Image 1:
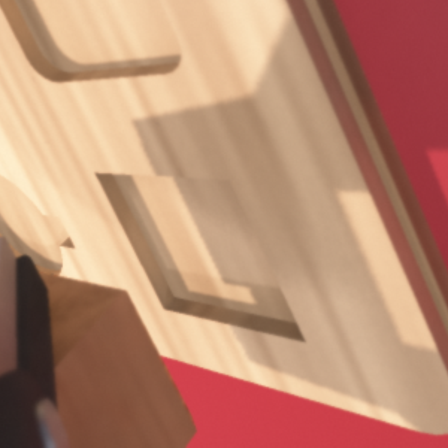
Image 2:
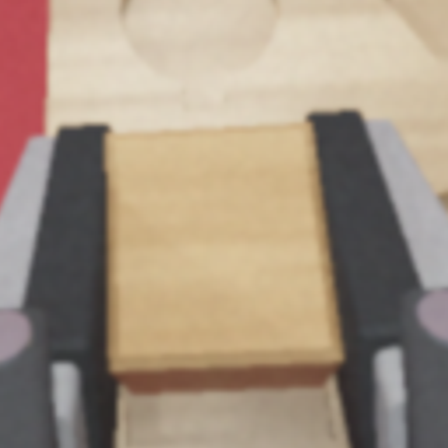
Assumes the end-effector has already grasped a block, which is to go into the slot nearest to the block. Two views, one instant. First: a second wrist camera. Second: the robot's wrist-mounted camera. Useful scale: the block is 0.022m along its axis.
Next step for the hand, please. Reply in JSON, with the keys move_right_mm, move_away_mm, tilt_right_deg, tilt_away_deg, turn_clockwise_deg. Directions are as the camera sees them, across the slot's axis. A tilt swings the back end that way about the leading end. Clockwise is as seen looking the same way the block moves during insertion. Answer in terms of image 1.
{"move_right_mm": 1.0, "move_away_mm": -1.0, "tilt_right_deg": 0, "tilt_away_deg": 0, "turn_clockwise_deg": 0}
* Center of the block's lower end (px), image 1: x=106, y=338
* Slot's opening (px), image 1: x=193, y=251
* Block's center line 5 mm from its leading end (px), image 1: x=78, y=371
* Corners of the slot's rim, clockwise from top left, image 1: x=94, y=172, x=229, y=180, x=306, y=342, x=163, y=309
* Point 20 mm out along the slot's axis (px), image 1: x=89, y=373
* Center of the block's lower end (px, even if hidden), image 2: x=219, y=286
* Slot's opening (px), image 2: x=220, y=325
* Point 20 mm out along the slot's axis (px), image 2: x=218, y=294
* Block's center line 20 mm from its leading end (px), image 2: x=216, y=242
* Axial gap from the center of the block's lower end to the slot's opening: 15 mm
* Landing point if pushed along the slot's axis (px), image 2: x=221, y=311
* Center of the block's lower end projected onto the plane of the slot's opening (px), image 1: x=183, y=249
